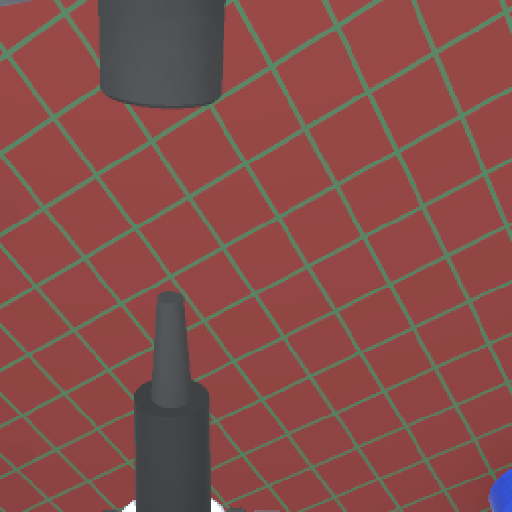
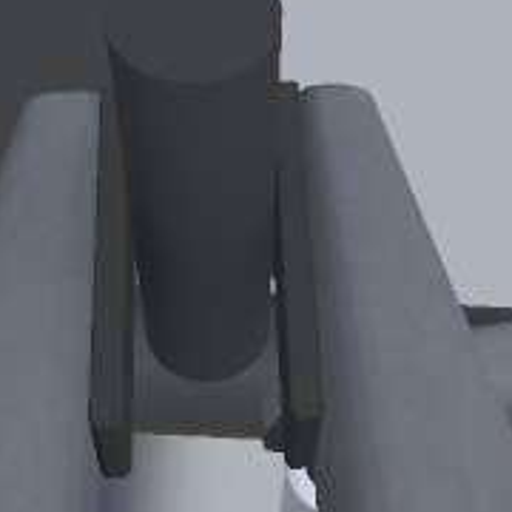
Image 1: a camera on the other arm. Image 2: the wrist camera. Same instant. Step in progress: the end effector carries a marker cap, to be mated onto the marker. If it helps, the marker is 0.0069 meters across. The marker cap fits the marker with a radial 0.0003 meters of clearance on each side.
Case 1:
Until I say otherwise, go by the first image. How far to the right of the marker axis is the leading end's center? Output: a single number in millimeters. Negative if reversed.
-0.4

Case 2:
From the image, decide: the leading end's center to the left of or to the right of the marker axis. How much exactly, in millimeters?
0.4 mm left
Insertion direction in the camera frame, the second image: [-0.06, 0.60, 0.80]

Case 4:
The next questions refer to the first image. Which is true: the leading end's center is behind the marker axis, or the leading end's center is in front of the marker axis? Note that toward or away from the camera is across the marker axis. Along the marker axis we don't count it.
Behind

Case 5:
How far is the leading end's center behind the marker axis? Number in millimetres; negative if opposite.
12.5
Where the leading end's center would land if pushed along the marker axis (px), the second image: [209, 383]

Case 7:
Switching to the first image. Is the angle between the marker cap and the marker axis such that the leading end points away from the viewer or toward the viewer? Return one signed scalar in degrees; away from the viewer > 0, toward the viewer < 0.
-1
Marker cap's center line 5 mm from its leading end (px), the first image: [162, 24]
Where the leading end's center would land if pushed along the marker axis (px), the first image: [164, 233]
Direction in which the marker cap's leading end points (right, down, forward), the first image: [-0.06, 0.80, 0.59]
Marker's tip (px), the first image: [170, 297]
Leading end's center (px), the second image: [208, 325]
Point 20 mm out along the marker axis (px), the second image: [382, 262]
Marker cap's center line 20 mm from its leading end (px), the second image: [201, 181]
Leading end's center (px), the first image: [161, 94]
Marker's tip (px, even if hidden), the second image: [358, 372]
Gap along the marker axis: 11.4 mm

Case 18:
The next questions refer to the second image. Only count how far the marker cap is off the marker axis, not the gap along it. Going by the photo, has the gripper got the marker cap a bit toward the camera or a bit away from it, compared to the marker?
A bit toward the camera, 2.3 mm.

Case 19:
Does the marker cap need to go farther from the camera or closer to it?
Farther from the camera, by 2.3 mm.
